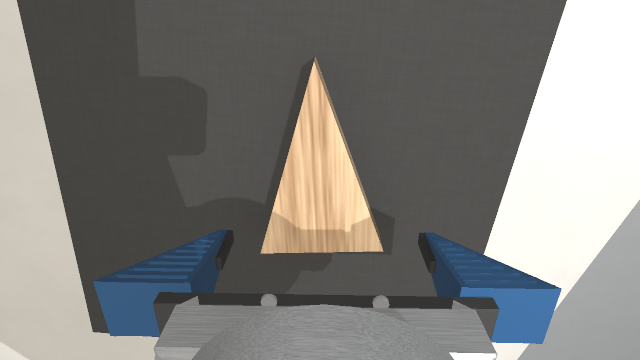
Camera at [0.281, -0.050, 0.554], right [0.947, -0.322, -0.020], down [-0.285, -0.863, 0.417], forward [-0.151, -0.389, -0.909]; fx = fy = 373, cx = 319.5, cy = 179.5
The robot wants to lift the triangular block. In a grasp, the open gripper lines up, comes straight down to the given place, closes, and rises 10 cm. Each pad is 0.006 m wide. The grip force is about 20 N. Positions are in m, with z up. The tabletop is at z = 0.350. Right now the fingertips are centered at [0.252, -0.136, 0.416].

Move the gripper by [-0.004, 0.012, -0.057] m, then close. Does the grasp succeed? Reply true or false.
true

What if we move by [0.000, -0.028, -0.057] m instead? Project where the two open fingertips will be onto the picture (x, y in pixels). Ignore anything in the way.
[274, 221] and [407, 223]

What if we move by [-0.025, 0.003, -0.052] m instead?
[213, 192] and [354, 193]
